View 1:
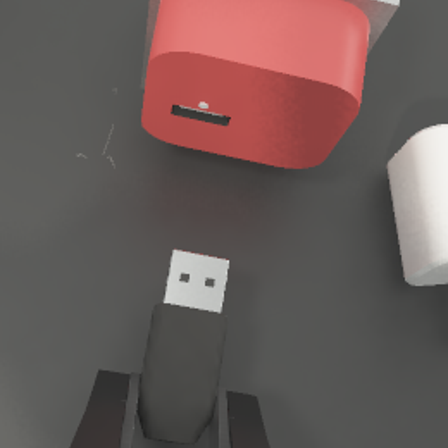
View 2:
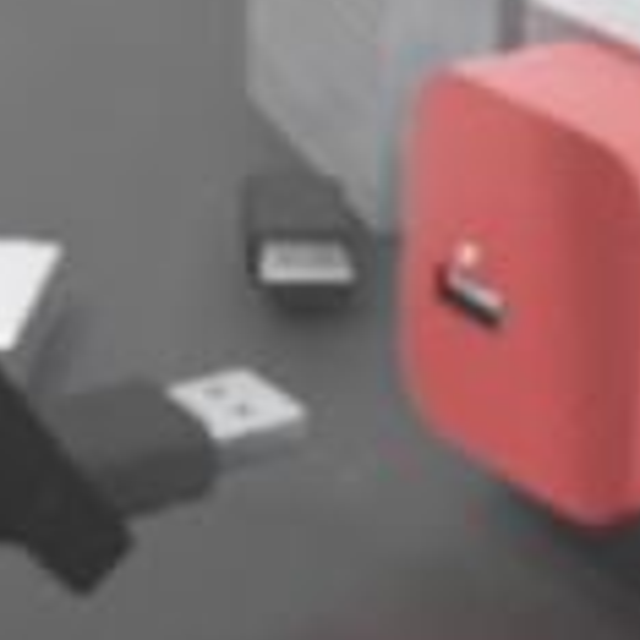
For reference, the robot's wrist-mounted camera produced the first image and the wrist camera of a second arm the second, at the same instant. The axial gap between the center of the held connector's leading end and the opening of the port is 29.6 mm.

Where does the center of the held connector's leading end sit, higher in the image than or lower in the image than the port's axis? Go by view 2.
Lower

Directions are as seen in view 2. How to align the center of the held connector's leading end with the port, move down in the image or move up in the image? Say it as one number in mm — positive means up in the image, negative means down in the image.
6.0

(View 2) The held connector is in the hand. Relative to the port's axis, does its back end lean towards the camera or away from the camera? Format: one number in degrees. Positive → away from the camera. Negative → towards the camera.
0

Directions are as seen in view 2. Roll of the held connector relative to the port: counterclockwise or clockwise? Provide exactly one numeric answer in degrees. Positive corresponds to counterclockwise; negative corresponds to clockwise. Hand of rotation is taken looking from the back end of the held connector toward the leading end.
0

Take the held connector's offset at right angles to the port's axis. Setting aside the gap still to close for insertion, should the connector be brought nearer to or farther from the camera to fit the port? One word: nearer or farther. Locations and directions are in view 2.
farther

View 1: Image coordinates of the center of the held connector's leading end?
[200, 256]

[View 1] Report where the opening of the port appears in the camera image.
[200, 115]

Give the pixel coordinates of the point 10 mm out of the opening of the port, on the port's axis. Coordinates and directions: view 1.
[192, 158]

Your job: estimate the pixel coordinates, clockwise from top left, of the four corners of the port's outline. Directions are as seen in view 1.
[172, 104], [231, 116], [227, 126], [170, 114]

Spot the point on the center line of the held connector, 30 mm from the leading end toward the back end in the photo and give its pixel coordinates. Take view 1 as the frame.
[176, 398]

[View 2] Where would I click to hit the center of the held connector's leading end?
[274, 408]

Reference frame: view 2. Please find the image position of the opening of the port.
[466, 299]

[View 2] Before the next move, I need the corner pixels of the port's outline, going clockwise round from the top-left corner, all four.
[435, 259], [502, 298], [499, 339], [433, 300]

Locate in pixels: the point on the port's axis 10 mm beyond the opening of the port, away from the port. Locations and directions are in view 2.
[395, 318]

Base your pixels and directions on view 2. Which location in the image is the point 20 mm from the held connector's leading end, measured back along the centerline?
[111, 453]

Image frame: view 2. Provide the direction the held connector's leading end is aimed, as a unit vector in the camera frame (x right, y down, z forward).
[0.80, -0.32, 0.51]

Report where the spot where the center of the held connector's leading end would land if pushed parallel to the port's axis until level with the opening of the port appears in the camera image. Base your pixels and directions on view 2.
[493, 348]

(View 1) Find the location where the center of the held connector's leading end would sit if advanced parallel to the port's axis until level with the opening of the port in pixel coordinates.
[222, 128]

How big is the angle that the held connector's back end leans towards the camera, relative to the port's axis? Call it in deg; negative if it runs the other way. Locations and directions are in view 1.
0
